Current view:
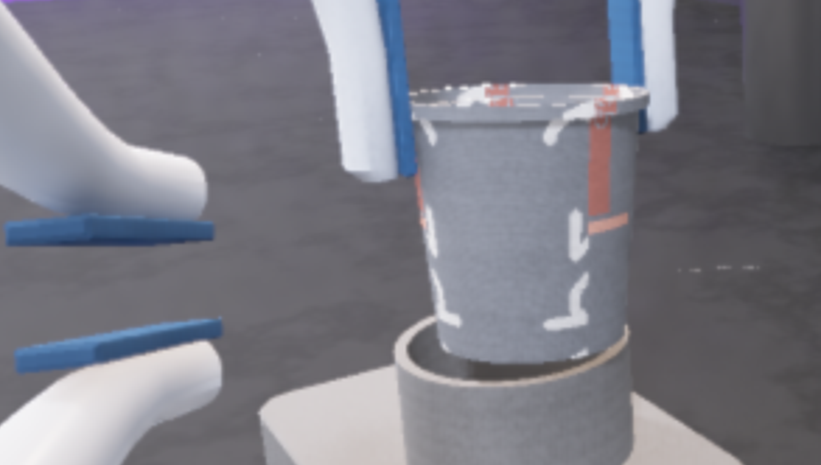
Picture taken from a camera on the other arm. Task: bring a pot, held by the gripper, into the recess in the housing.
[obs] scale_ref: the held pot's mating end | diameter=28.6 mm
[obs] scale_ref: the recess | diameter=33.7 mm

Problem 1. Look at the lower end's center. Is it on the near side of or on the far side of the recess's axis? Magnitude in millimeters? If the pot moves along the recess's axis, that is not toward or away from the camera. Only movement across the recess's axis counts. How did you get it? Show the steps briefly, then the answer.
Lower end at (533, 334), recess at (512, 338)
Gap along the axis ≈ 2.9 mm
Pushed straight in, it lands at (534, 352)
Its miss has a component of 15.6 px to the near side
Scale that way ≈ 2.39 px/mm
Offset = 15.6 / 2.39 = 6.5 mm
Answer: 6.5 mm to the near side
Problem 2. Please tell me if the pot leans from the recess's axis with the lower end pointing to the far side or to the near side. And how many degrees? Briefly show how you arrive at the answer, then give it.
If it were straight, the pot would be seen about 68° from end-on
It's seen about 74° from end-on
Its top leans 74 - 68 = 6° to the far side, so its lower end points to the near side
Answer: 6 degrees to the near side
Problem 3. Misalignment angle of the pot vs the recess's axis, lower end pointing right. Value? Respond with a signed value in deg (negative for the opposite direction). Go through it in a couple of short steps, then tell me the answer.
Lower end at (533, 334)
30 mm back along its center line: (525, 143)
If it were straight, that would be at (519, 146)
The difference has a component of 6.3 px right
At about 6.72 px/mm, that's 6.3 / 6.72 = 0.9 mm
Its top leans asin(0.9 / 30) = 2° that way, so its lower end points left
Answer: -2
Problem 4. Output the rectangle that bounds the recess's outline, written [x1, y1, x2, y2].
[406, 301, 616, 381]
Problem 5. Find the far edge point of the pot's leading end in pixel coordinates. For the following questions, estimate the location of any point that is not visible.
(530, 310)
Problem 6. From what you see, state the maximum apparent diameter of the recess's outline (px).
211
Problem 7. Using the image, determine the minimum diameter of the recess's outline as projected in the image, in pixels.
78
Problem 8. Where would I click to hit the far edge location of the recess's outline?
(510, 302)
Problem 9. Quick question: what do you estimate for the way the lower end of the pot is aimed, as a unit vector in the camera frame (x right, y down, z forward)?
[0.02, 0.98, 0.17]
